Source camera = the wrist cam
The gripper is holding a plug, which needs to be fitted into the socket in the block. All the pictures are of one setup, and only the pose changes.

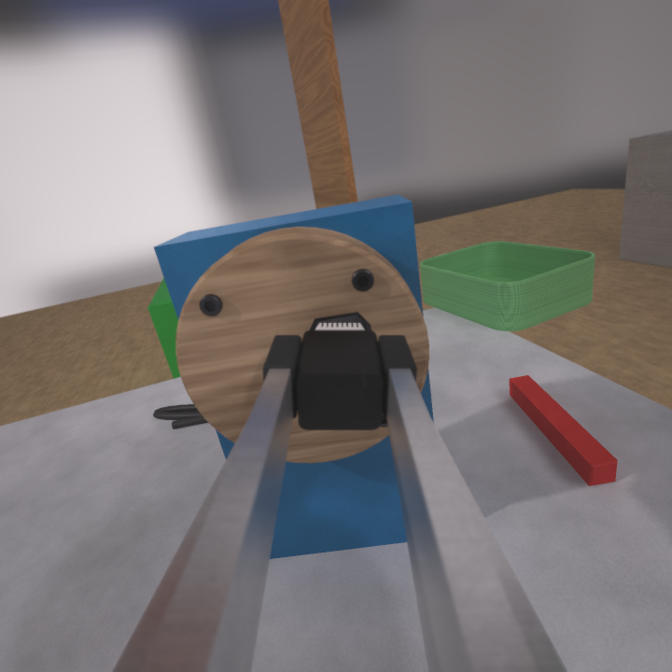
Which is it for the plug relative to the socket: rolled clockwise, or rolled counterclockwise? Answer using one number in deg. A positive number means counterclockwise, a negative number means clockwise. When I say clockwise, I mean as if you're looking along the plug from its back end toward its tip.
-9.6
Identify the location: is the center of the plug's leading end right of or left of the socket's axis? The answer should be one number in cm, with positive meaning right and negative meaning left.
+0.01
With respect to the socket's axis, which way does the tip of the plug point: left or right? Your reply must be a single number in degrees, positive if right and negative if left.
0.0
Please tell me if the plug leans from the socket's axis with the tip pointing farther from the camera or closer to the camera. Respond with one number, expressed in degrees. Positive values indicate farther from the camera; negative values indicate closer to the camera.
0.0
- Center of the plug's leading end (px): (339, 337)

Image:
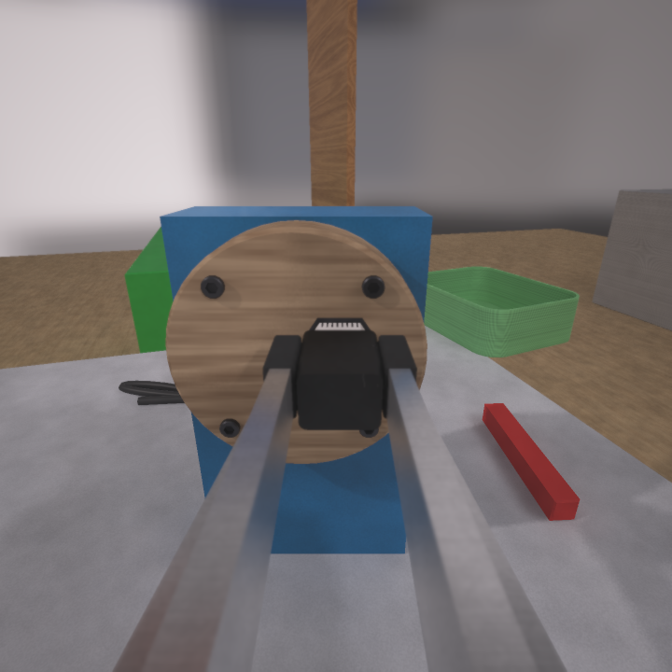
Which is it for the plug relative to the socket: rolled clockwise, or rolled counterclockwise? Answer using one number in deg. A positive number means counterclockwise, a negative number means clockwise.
0.0
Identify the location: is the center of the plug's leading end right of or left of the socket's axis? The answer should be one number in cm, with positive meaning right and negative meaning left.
0.00
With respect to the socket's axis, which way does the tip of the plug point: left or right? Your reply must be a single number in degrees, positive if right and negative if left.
0.0
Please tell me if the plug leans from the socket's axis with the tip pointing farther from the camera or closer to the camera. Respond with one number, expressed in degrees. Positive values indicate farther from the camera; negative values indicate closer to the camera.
0.0
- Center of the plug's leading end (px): (339, 337)

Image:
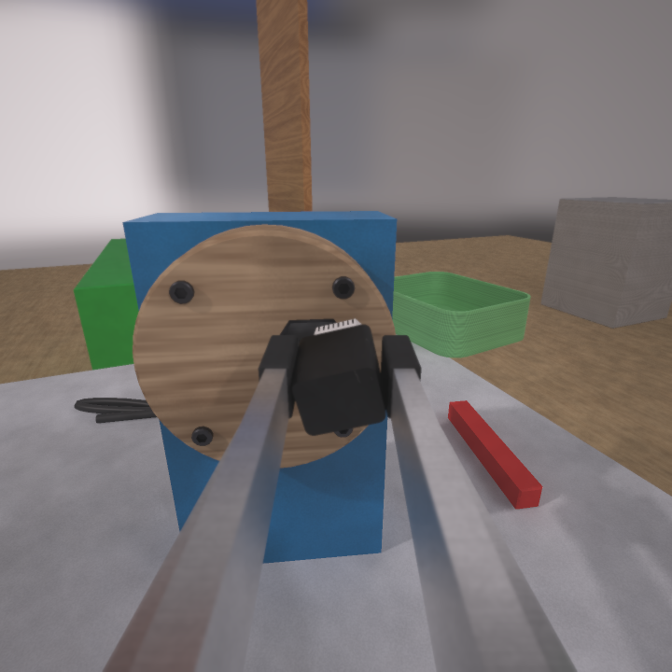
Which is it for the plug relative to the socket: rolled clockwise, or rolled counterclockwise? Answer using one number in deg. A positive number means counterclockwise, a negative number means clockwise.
+13.6
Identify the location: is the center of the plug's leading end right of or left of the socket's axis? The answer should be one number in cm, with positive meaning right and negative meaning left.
+0.88
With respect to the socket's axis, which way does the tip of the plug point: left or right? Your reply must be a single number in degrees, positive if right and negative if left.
+5.9
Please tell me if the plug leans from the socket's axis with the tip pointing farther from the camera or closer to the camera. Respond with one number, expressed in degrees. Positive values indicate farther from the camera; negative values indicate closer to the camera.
-0.4
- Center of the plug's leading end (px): (339, 337)

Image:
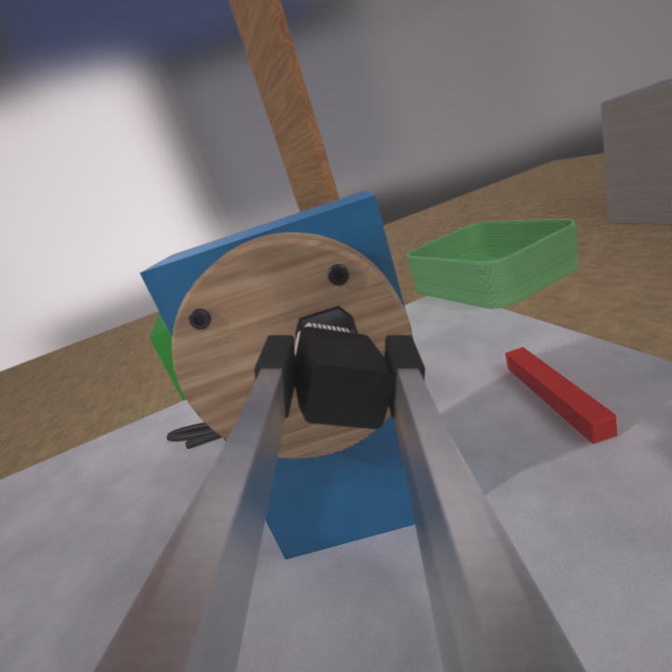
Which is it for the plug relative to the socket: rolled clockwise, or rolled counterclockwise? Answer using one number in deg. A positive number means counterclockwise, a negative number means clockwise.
-30.0
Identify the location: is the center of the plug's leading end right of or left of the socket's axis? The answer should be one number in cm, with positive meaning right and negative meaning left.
-0.01
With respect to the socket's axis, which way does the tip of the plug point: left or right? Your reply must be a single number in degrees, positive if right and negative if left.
-7.8
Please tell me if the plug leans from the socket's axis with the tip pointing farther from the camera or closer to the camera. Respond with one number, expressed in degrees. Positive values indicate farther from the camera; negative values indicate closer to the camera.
+2.1
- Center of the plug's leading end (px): (324, 340)

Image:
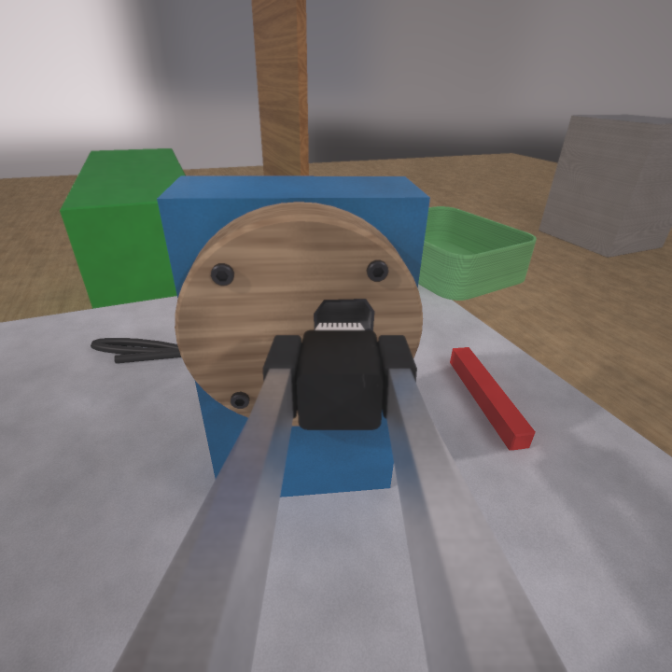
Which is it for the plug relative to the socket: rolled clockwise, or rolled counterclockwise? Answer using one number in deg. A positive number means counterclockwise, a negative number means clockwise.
+0.8
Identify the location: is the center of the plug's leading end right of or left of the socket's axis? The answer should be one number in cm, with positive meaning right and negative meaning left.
-0.30
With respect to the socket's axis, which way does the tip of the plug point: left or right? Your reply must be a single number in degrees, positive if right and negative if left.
+4.3
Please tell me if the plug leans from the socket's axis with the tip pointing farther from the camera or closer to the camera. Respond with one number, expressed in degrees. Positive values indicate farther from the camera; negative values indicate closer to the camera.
+10.9
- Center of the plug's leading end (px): (339, 337)

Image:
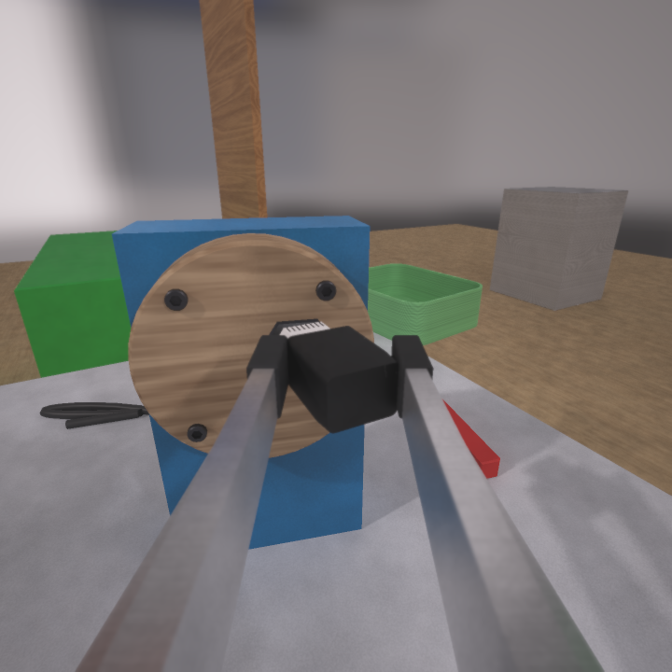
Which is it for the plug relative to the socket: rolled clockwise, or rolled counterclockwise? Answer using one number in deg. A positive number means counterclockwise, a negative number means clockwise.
0.0
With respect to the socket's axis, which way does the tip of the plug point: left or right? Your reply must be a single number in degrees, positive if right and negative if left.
-14.0
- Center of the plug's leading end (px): (303, 339)
